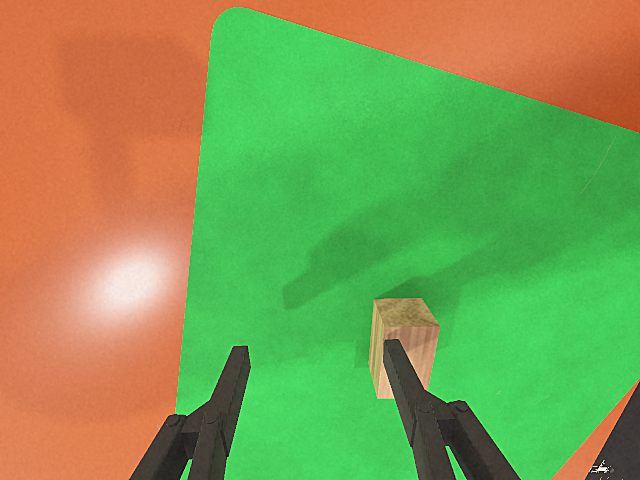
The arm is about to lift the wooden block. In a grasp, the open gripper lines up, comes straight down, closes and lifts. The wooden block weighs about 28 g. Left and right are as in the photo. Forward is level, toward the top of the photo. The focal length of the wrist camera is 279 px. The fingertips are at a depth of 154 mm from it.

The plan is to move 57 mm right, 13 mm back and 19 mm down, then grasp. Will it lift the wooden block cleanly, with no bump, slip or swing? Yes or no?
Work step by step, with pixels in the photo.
Open fingertips: [347, 347] and [462, 342]
Their height above the table: 12 mm
Way in: clear.
The fingers overlap it by 16 mm from their tips.
Width at the pads: 30 mm
Once gripped, the pads press on it head-on.
Weight: about 28 g
Center of mass: [399, 347], 1 mm horizontally from the middle of where it's gripped
The pads can hold that.
Answer: Yes
